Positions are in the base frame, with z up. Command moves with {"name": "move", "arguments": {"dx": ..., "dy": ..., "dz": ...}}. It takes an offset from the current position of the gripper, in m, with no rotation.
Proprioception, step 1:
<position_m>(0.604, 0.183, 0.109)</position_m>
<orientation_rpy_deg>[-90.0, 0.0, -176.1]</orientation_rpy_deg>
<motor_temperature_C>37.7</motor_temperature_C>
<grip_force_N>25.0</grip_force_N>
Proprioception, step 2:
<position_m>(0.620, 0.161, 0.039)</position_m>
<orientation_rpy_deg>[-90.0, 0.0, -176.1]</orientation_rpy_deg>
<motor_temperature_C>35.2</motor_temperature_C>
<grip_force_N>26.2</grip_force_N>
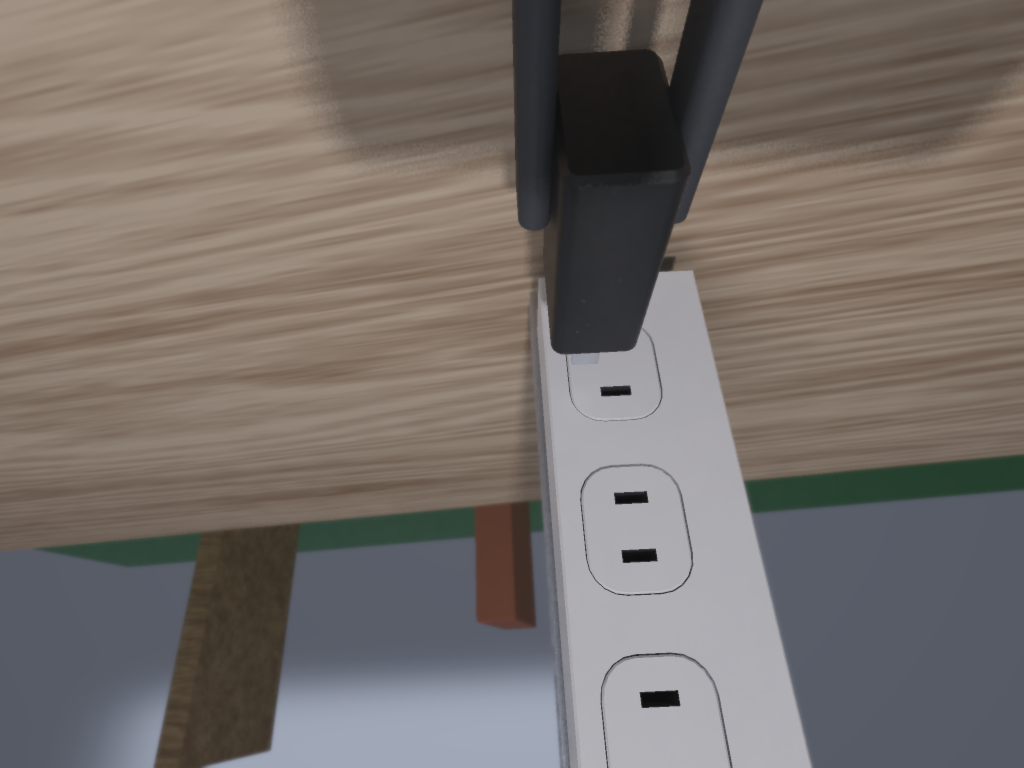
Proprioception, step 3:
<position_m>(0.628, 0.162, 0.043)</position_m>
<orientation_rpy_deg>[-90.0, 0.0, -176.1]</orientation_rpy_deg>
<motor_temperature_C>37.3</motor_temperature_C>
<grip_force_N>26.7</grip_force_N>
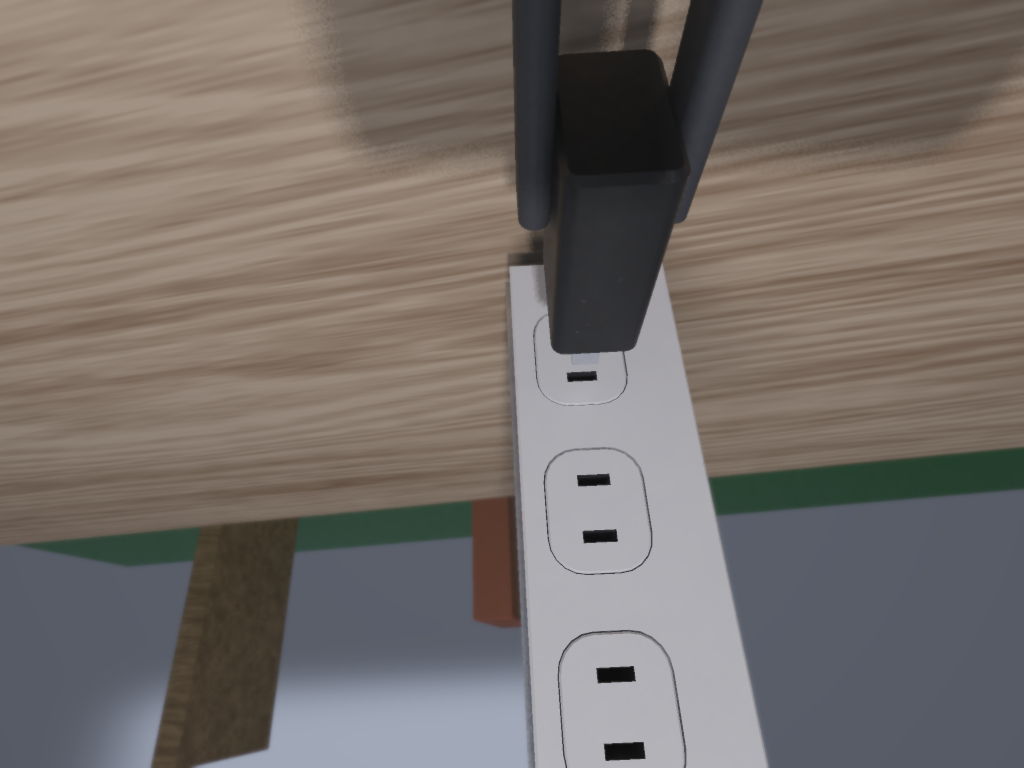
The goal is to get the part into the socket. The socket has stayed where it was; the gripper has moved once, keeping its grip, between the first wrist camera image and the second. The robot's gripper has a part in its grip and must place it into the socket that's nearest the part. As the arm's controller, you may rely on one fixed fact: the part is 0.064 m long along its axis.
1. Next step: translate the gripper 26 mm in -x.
{"name": "move", "arguments": {"dx": -0.026, "dy": 0.000, "dz": 0.000}}
